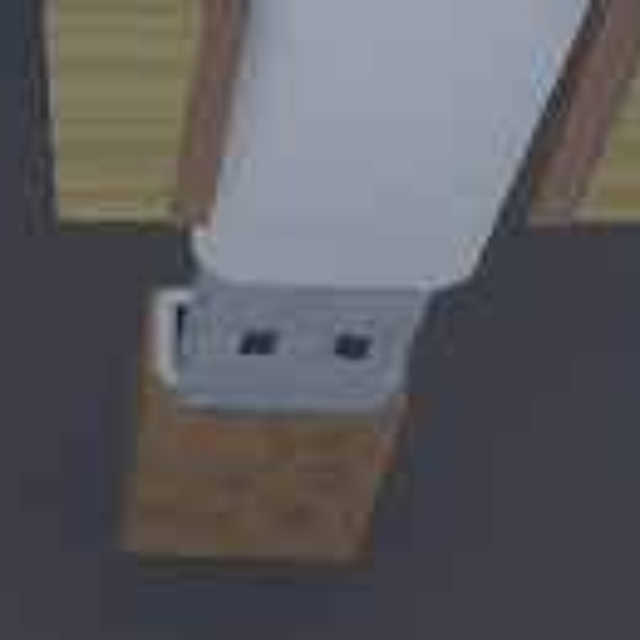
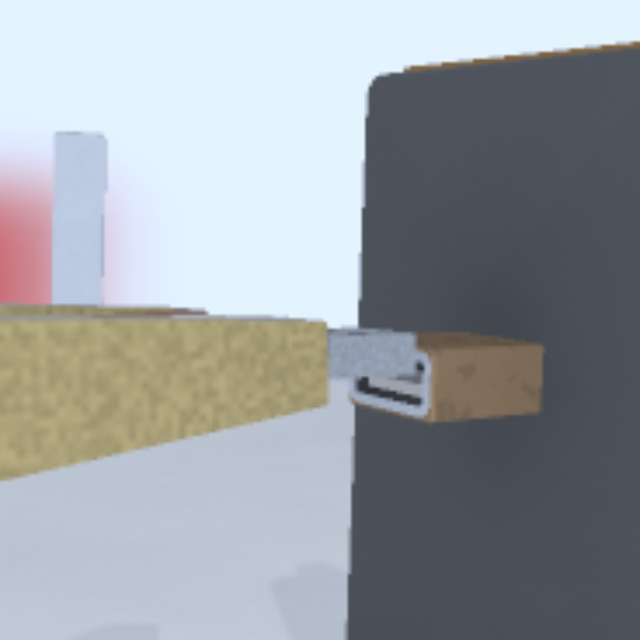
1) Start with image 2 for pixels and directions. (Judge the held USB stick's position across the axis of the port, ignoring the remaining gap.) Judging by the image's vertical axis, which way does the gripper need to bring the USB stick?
Down
